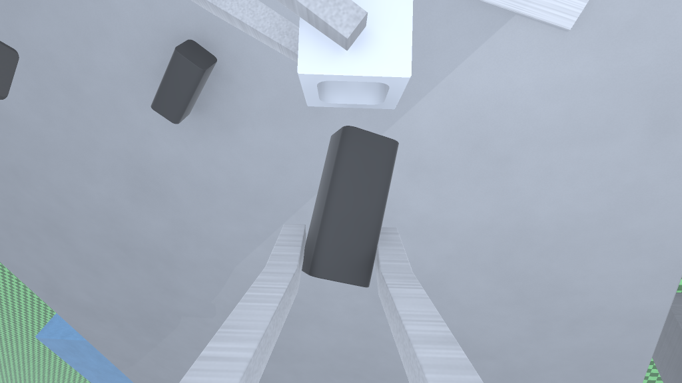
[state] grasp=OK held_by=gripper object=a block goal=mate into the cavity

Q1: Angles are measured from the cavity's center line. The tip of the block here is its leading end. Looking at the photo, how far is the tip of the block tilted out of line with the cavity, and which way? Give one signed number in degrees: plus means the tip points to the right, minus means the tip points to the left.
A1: 10°
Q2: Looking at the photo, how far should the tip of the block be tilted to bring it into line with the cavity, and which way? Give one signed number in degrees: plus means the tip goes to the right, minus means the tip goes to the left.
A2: -10°
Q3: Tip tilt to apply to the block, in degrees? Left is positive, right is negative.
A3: +10°
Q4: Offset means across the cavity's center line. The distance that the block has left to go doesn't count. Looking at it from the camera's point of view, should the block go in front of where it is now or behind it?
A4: front
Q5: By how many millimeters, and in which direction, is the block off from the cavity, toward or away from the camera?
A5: 11.4 mm away from the camera
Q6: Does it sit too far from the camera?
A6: Yes.
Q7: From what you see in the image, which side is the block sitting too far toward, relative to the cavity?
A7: The right
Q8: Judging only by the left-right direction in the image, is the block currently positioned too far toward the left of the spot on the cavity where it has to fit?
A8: No
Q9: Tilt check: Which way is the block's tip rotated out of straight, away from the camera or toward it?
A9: The tip is rotated 5° away from the camera.
